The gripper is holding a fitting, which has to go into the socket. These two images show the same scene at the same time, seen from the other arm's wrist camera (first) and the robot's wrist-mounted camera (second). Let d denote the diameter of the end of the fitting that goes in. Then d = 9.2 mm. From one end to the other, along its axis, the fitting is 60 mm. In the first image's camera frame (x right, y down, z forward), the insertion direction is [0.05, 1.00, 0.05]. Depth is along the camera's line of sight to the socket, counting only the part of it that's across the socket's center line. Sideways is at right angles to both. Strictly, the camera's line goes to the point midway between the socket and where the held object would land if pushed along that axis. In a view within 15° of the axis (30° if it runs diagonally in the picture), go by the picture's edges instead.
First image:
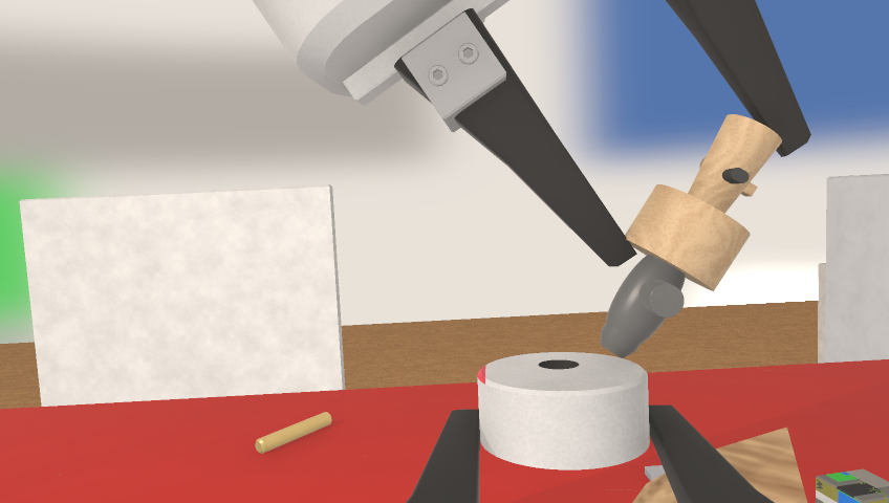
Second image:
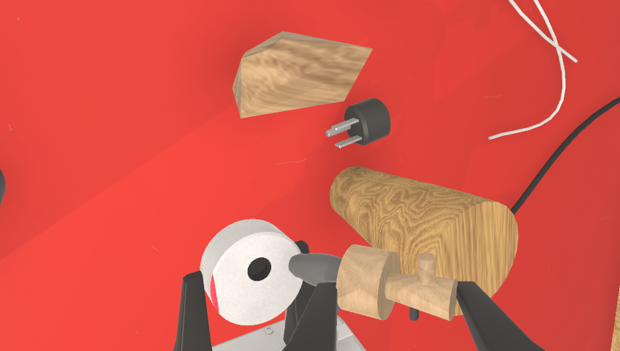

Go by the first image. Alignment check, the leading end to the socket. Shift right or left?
Left
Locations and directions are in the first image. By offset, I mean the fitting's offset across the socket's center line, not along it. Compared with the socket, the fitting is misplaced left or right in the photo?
Right
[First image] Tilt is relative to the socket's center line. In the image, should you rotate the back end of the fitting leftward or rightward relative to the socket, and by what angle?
Leftward, 33.3°
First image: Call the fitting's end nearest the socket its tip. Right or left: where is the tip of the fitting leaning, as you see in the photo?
left
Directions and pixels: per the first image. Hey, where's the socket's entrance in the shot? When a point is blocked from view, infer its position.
[558, 364]
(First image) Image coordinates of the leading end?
[611, 350]
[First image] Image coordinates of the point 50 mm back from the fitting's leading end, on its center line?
[728, 168]
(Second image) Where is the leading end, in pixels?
[292, 263]
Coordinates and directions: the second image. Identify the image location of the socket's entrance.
[259, 269]
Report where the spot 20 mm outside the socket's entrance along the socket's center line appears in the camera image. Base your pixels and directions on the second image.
[280, 293]
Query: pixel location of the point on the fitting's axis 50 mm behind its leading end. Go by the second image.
[421, 292]
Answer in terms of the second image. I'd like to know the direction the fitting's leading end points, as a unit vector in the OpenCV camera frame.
[-0.87, -0.09, 0.48]
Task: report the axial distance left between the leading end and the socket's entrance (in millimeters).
3.0 mm
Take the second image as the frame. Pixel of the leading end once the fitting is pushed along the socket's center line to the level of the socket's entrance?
[289, 260]
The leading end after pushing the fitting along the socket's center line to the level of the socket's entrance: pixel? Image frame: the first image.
[612, 363]
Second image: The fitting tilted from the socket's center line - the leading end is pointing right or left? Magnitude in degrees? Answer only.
Left, 27.3°
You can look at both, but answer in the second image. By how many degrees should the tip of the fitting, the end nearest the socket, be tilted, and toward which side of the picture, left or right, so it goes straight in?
27.3° to the right
